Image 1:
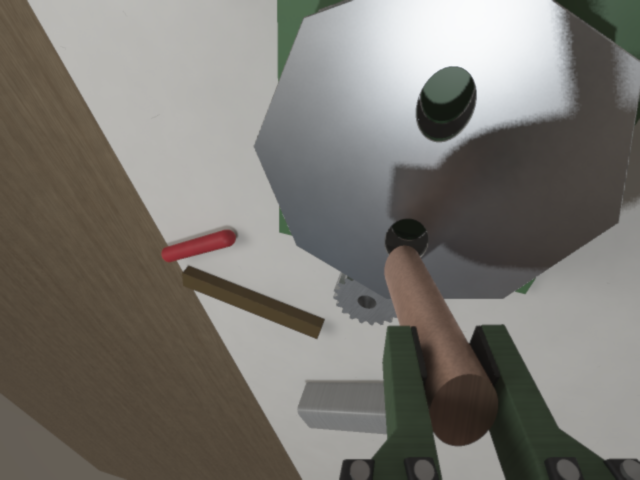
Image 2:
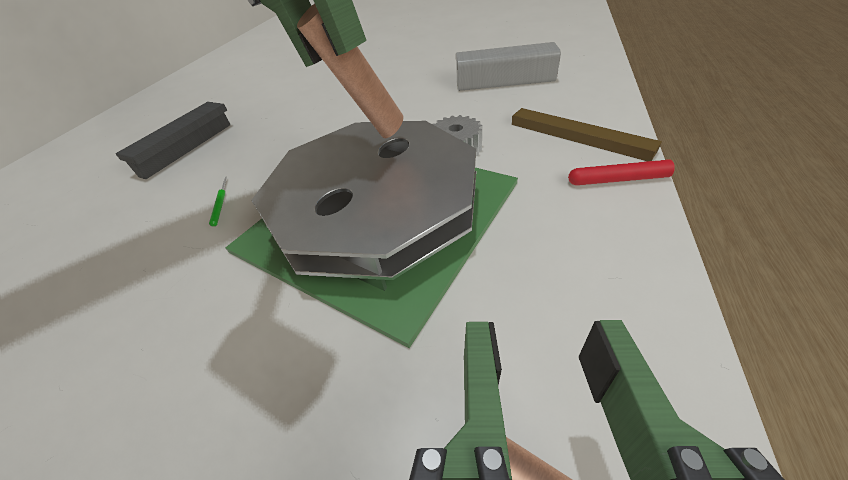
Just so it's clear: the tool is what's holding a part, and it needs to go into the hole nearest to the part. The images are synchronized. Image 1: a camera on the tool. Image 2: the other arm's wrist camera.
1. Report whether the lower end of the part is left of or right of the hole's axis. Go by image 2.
Right
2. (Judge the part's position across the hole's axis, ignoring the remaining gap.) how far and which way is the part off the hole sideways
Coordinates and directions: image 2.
2.1 mm right
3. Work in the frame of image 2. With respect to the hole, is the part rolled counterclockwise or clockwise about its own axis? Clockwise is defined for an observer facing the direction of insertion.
Counterclockwise
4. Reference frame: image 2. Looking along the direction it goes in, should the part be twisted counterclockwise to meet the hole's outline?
No.
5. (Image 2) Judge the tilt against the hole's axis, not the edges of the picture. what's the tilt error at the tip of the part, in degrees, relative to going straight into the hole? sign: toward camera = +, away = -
-6°
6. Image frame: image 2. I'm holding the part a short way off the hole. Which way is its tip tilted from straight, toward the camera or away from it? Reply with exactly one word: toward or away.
away
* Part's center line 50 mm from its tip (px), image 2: (353, 72)
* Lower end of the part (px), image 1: (403, 269)
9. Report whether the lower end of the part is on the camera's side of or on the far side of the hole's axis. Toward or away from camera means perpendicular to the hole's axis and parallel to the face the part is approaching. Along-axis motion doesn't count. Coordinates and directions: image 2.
Far side
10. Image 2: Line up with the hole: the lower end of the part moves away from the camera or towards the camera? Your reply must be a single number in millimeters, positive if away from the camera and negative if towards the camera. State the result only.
-5.0
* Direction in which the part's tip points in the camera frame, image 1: [0.02, -0.37, 0.93]
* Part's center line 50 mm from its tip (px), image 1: (426, 326)
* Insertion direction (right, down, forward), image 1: [0.29, -0.61, 0.74]
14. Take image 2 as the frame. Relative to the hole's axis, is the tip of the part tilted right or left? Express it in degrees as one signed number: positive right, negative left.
+23
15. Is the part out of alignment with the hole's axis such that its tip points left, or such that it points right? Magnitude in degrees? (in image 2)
Right, 23°
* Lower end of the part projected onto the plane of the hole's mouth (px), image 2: (395, 144)
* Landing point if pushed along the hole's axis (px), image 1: (406, 249)
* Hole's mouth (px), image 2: (393, 147)
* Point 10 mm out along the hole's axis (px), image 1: (403, 253)
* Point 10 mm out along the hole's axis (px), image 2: (391, 136)
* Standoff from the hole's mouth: 16.9 mm
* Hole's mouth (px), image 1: (406, 241)
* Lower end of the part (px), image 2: (392, 125)
